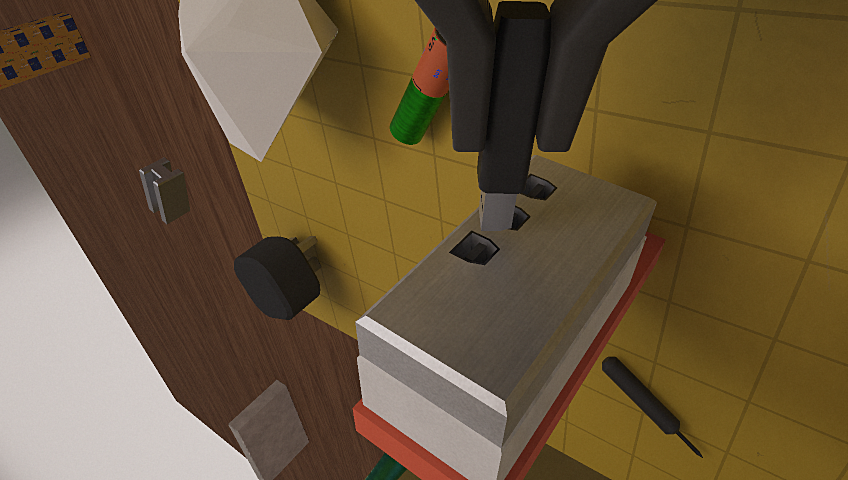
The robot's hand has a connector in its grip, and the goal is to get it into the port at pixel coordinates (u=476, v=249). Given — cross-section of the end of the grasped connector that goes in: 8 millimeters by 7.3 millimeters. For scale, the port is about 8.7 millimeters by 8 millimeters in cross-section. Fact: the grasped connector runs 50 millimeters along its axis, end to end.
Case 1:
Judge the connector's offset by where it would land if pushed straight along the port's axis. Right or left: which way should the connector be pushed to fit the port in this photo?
It should be pushed to the left.
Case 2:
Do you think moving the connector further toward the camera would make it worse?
No
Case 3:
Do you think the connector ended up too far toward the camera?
No
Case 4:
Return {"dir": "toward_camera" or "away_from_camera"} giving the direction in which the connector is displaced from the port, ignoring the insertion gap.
{"dir": "away_from_camera"}
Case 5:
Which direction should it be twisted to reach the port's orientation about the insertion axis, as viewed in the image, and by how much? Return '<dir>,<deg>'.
clockwise,37
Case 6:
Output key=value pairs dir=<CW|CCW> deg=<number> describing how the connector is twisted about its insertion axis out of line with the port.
dir=CCW deg=37
